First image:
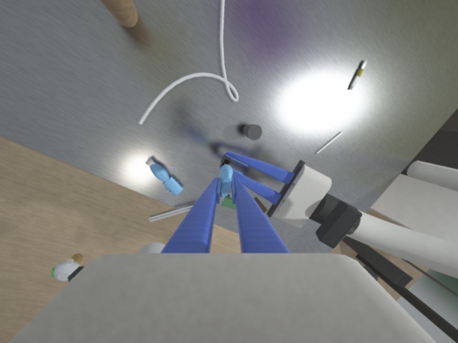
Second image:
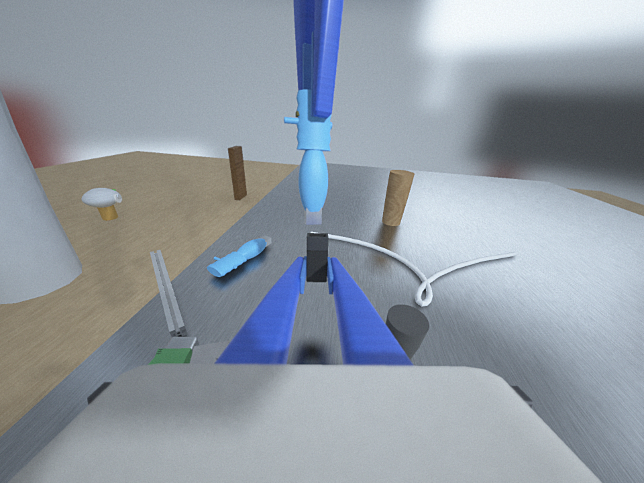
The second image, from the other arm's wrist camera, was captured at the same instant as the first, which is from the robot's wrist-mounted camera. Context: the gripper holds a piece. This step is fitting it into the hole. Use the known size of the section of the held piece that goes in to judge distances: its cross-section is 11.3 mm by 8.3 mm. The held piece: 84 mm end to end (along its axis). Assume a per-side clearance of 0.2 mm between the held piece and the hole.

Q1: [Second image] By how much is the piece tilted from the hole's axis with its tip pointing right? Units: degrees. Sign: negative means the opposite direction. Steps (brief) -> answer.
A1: Tip at [312, 223]
50 mm back along its center line: [313, 150]
If it were straight, that would be at [313, 150]
The difference has a component of 0.0 px right
At about 1.48 px/mm, that's 0.0 / 1.48 = 0.0 mm
Its rear end leans asin(0.0 / 50) = 0° that way
=> 0

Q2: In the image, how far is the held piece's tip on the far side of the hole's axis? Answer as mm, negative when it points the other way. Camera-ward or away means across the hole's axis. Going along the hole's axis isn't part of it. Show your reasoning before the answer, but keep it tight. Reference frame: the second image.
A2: The second image: tip at [312, 223], hole at [317, 234]
The first image: tip at [226, 167], hole at [225, 163]
Let g be the gap along the axis, d the offset away from the second image's camera, and s the offset to the right in the second image
s ≈ -3.8 mm
In the second image it looks 8.3 mm out along the axis: 0.97 g + 0.24 d = 8.3
In the first image it looks 0.9 mm across the axis (right is positive): -0.91 d + 0.41 s = 0.9
Solving: g = 9.2 mm, d = -2.7 mm
=> -2.7

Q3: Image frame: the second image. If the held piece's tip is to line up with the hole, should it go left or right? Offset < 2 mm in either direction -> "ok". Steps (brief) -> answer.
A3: Tip at [312, 223], hole at [317, 234]
Gap along the axis ≈ 9.2 mm
Pushed straight in, it lands at [312, 235]
Its miss has a component of 5.1 px left
Scale that way ≈ 1.33 px/mm
Offset = 5.1 / 1.33 = 3.8 mm
=> right

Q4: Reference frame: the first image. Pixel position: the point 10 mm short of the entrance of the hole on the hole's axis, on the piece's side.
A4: [225, 164]

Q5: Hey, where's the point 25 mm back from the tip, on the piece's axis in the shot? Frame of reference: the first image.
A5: [226, 172]

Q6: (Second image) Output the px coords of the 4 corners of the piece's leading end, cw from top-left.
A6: [304, 222], [318, 222], [321, 224], [306, 224]

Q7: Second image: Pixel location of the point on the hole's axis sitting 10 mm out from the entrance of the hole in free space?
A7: [317, 221]

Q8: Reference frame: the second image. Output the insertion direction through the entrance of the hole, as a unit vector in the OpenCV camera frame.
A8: [-0.03, 0.96, 0.26]

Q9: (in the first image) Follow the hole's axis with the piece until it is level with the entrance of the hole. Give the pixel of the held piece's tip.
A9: [226, 166]

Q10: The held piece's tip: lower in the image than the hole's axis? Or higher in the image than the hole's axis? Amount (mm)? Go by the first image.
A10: 4.6 mm lower

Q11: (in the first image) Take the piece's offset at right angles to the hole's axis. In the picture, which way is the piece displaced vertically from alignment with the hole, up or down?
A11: Down
